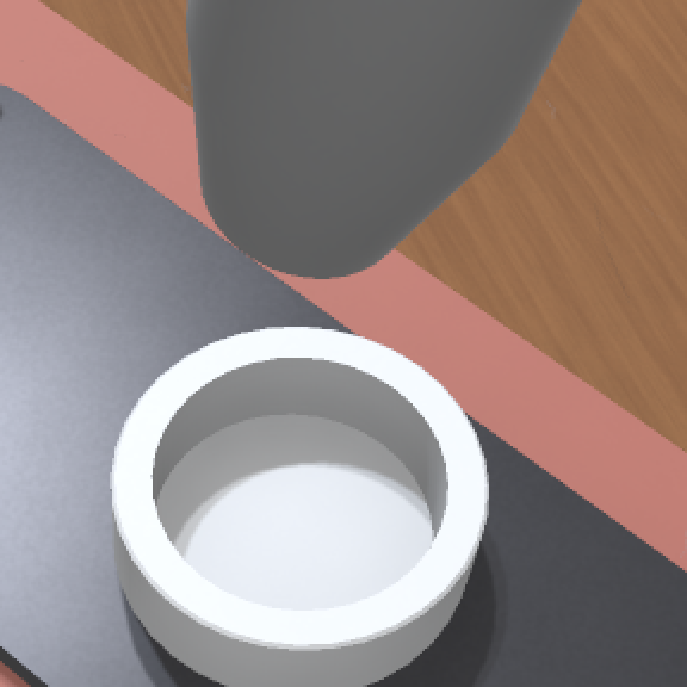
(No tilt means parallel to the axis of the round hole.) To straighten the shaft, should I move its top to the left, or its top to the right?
Top to the left

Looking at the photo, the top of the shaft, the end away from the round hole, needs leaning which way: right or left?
left

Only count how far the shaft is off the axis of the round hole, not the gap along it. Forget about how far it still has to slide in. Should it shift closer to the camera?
No

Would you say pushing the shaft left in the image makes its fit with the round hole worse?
Yes
